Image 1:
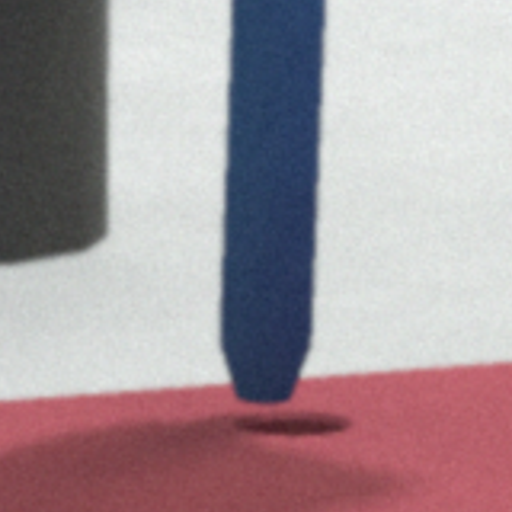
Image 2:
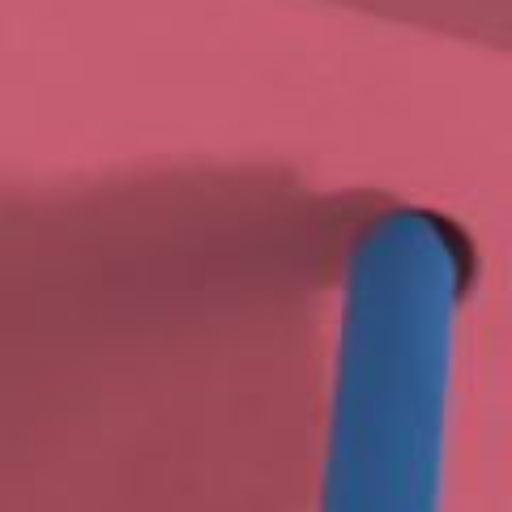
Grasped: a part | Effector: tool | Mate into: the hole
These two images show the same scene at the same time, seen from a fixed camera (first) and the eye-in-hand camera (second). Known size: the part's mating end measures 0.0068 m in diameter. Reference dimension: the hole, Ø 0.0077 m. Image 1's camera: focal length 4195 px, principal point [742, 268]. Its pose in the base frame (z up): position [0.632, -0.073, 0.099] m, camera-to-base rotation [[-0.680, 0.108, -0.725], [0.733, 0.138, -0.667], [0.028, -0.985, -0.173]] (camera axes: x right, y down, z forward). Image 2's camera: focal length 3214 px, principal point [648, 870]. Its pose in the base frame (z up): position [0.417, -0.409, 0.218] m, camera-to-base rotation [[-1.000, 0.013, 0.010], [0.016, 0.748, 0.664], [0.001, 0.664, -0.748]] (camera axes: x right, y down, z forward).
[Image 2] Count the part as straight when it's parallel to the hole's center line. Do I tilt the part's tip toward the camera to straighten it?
No.
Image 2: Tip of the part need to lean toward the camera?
No
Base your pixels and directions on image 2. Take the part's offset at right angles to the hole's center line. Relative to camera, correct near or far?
Far
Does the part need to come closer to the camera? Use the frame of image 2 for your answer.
No.
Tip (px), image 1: [263, 397]
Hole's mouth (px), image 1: [293, 423]
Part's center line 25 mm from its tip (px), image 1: [276, 60]
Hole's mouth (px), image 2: [415, 264]
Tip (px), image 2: [404, 238]
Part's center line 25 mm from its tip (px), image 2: [381, 473]
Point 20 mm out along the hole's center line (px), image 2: [397, 435]
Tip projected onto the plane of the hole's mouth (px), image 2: [405, 226]
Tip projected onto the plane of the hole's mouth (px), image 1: [263, 417]
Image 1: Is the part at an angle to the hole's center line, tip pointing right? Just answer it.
No
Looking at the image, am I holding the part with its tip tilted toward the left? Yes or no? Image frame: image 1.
Yes
